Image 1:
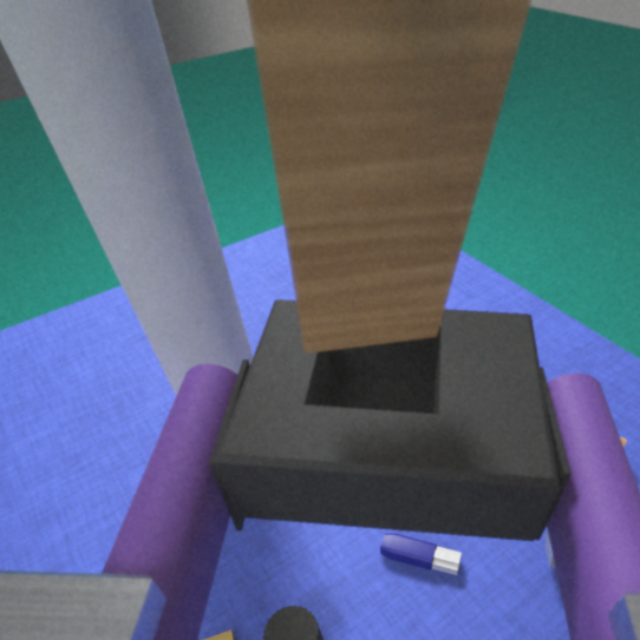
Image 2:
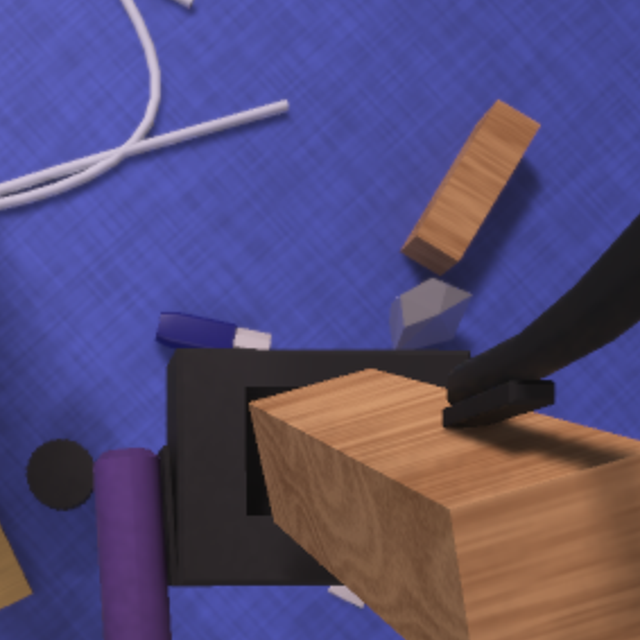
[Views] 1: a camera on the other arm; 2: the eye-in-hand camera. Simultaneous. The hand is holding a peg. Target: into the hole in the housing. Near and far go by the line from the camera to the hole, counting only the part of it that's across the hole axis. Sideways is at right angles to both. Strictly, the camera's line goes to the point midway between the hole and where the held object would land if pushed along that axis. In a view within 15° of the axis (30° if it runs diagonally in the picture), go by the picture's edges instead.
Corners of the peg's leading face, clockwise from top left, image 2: (248, 402), (370, 368), (391, 488), (274, 521)
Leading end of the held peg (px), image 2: (321, 446)
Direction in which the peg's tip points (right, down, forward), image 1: [-0.05, 0.39, 0.92]
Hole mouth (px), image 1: (377, 363)
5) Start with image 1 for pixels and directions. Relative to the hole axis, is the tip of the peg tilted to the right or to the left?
Left
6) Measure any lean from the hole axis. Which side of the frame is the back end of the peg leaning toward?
Right
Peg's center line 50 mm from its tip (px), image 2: (480, 532)
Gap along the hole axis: 16.4 mm
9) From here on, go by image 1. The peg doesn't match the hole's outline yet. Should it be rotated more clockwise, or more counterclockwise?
It should be rotated more clockwise.
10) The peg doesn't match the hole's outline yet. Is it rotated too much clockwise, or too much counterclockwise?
It's rotated too much counterclockwise.
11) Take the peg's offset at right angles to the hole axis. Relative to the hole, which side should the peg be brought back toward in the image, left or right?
Right
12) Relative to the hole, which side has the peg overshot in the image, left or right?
Left
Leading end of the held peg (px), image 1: (360, 290)
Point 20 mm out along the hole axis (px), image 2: (343, 437)
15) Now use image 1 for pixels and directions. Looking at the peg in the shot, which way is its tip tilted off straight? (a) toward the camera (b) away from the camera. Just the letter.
b
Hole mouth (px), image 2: (309, 451)
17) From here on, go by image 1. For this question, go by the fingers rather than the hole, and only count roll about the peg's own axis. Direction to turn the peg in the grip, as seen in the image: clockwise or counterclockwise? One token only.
clockwise
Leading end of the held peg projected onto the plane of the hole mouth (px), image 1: (363, 365)
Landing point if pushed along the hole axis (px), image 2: (296, 456)
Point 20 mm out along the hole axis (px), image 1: (377, 268)
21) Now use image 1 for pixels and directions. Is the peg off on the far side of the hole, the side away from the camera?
No
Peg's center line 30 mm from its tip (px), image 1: (365, 111)
